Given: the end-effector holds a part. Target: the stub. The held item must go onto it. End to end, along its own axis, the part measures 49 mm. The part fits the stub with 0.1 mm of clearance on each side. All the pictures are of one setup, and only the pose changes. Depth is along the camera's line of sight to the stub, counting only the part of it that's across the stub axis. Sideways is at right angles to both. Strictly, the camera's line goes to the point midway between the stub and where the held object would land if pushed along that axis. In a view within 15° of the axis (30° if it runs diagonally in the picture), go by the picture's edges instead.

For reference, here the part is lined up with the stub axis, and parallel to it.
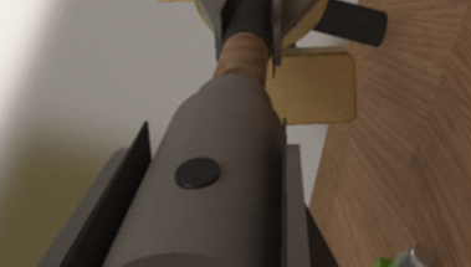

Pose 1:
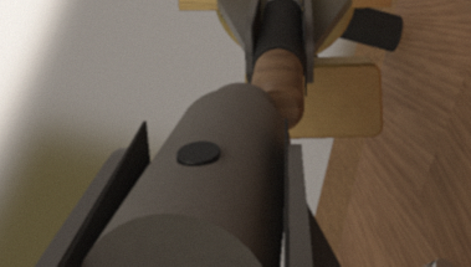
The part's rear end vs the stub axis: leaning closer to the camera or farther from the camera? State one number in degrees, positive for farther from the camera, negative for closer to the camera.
-7
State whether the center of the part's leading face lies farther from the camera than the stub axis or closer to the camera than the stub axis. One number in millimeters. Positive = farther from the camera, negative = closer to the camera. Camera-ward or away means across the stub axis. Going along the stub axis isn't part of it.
1.3
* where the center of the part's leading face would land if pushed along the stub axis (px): (243, 111)

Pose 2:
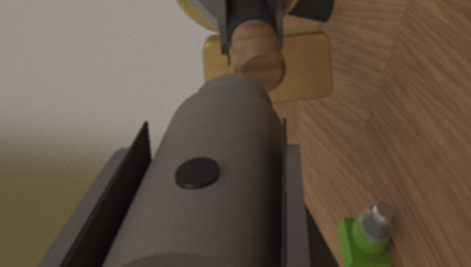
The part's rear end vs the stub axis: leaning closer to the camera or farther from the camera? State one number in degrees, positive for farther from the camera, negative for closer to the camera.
-4
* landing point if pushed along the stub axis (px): (230, 78)

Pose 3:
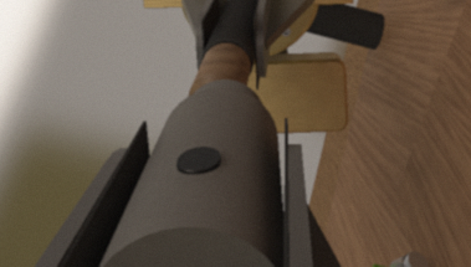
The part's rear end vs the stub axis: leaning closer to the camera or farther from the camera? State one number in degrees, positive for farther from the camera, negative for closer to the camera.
-5
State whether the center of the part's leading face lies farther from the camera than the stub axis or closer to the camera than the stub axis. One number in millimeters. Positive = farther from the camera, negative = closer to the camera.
-0.9
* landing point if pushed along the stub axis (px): (228, 102)

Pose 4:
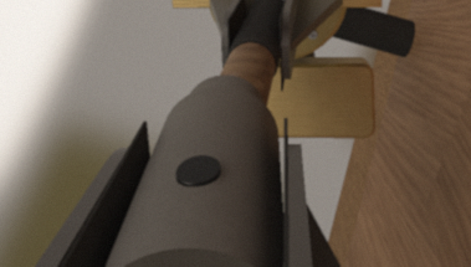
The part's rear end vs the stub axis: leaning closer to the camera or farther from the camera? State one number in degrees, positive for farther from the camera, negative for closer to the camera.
-2
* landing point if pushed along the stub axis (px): (230, 98)

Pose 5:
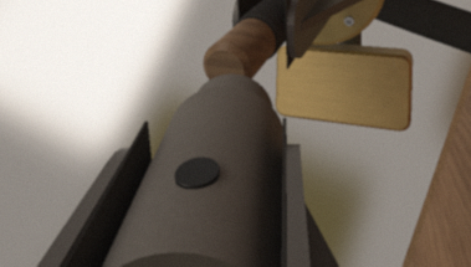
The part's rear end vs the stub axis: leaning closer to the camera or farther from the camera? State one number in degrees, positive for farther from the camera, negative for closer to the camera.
-11
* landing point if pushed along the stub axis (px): (251, 86)

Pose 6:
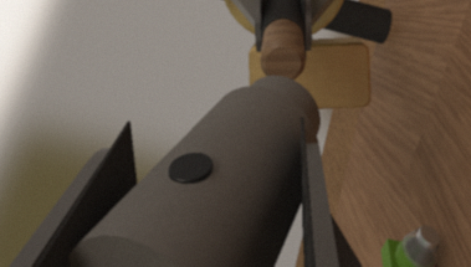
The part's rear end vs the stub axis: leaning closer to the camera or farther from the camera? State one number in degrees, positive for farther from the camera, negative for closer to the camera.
0
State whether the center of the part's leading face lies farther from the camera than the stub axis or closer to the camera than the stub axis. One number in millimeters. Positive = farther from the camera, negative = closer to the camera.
-3.1
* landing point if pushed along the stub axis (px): (282, 54)
